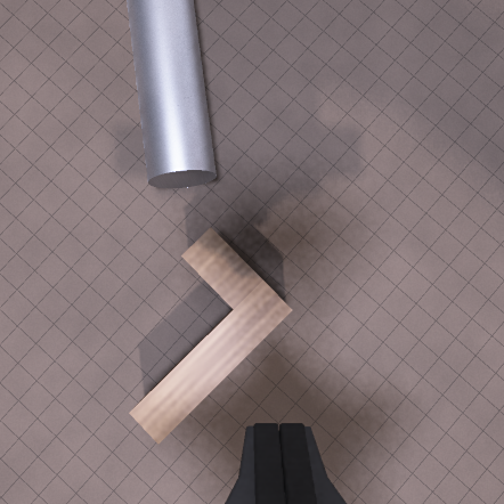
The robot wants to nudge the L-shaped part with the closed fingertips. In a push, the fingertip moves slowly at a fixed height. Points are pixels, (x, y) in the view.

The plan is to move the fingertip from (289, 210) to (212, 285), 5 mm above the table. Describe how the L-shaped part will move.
It slides, and turns counterclockwise by about 30° (seen from above).
